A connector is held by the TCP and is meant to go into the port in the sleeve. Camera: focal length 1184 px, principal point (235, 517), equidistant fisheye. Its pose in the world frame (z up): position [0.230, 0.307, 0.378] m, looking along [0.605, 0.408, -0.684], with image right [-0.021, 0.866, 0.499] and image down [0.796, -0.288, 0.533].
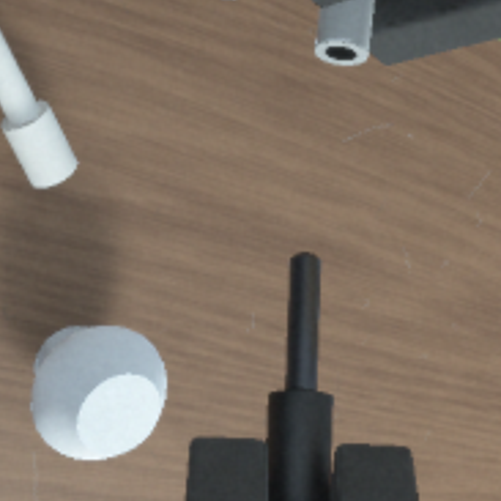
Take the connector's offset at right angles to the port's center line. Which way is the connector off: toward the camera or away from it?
Away from the camera, 3 mm.
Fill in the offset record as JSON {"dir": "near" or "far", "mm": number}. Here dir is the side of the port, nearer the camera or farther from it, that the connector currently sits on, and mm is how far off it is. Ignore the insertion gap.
{"dir": "far", "mm": 3}
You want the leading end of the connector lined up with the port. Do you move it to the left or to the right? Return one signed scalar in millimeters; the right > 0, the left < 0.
+1
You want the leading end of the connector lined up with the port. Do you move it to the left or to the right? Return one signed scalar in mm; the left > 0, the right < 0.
-1
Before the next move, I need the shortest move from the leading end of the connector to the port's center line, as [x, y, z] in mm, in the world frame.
[-1.8, -0.3, 2.5]
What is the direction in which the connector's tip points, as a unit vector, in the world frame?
[-0.75, 0.36, -0.56]
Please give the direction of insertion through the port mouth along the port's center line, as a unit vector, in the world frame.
[-0.75, 0.43, -0.50]
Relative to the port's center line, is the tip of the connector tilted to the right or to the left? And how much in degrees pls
left, 5 degrees
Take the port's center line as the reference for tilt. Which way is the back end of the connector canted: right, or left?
It's canted right.
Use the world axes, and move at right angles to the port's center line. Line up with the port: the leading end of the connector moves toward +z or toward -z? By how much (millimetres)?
+z, 3 mm
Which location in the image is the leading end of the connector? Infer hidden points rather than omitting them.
(305, 255)
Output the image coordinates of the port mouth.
(341, 53)
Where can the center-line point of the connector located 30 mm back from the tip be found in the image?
(297, 492)
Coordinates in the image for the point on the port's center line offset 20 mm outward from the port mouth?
(322, 194)
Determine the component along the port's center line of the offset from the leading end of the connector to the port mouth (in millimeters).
27 mm
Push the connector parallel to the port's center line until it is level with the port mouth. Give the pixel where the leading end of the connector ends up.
(331, 61)
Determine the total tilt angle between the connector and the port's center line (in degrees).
6 degrees
